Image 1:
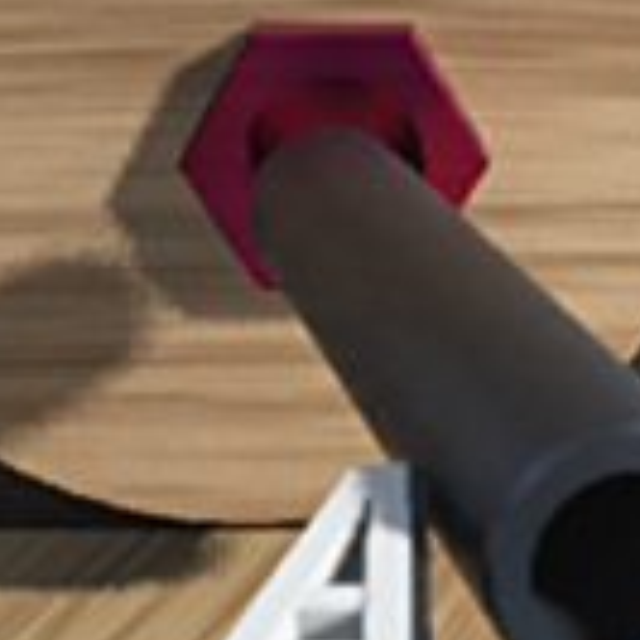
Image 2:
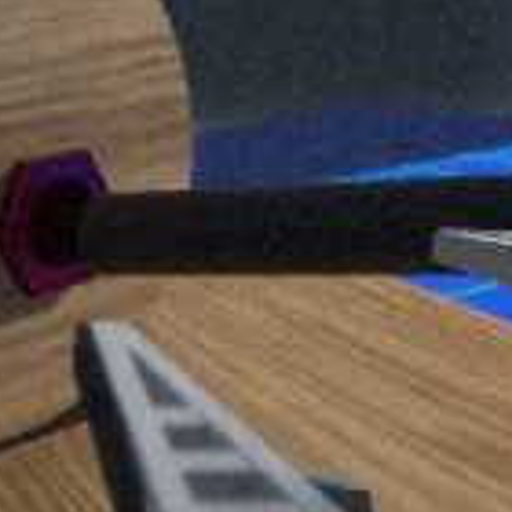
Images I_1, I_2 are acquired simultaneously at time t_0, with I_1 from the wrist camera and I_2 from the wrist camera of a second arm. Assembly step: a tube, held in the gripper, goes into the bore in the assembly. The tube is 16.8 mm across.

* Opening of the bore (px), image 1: (333, 165)
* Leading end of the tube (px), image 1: (329, 209)
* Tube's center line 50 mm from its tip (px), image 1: (464, 369)
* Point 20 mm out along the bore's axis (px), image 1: (325, 233)
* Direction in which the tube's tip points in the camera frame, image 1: [-0.24, -0.43, 0.87]
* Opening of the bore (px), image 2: (63, 224)
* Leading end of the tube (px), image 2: (101, 234)
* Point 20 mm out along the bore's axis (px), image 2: (132, 237)
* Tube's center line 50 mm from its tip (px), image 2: (342, 229)
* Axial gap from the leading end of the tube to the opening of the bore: 11 mm
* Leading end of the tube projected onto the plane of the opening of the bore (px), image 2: (64, 227)
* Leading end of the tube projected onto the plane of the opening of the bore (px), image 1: (333, 172)
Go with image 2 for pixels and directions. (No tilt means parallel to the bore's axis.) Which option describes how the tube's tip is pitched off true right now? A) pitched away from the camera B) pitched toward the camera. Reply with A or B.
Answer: B
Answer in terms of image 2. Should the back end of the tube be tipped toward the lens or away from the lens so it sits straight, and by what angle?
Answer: Toward the lens, 11°
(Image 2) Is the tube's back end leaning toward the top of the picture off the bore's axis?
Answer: Yes
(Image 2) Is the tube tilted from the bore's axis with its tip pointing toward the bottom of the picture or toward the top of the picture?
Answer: Down
